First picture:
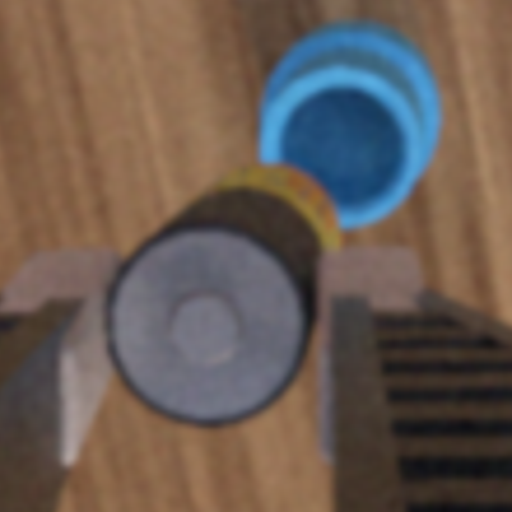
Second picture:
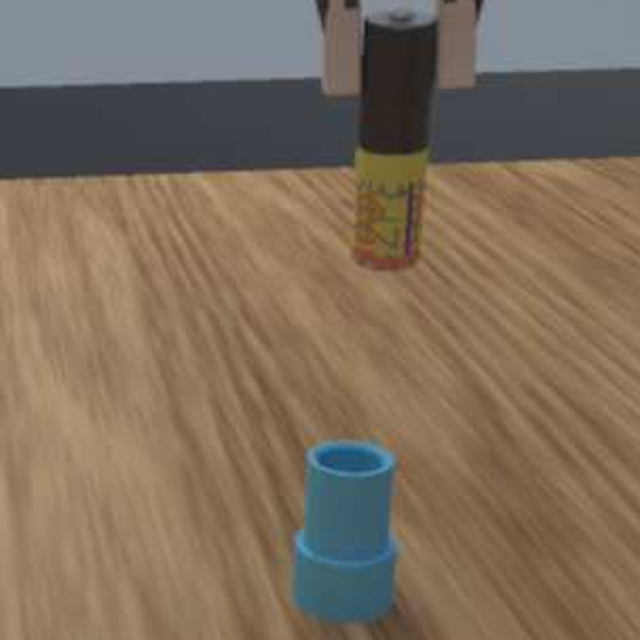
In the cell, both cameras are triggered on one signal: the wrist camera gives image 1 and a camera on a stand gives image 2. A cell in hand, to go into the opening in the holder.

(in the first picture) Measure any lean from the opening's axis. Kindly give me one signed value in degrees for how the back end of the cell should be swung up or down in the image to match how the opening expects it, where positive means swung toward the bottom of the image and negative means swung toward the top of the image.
+6°
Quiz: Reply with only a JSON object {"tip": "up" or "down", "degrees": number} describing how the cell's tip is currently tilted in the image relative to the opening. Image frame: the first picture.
{"tip": "down", "degrees": 6}
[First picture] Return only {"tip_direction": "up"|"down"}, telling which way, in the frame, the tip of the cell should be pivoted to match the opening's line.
{"tip_direction": "up"}
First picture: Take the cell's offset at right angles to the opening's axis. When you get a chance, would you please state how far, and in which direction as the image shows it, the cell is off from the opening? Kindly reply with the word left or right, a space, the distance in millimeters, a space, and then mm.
left 4.6 mm
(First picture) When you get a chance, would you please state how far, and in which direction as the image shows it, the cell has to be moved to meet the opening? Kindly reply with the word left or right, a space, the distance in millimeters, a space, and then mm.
right 4.6 mm
